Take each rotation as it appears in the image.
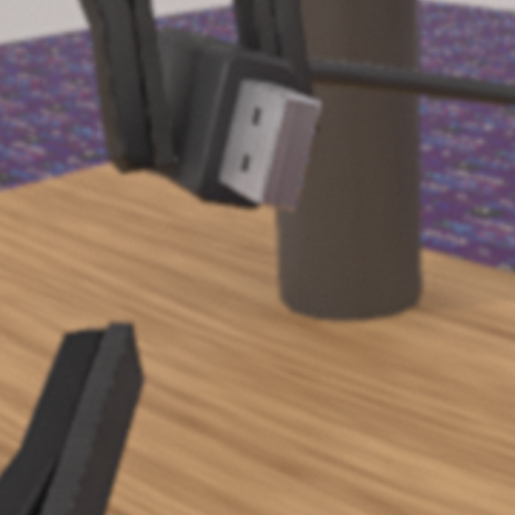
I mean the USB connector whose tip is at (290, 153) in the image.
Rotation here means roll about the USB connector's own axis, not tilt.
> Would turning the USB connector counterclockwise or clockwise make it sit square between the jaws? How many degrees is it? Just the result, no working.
Counterclockwise, 17°
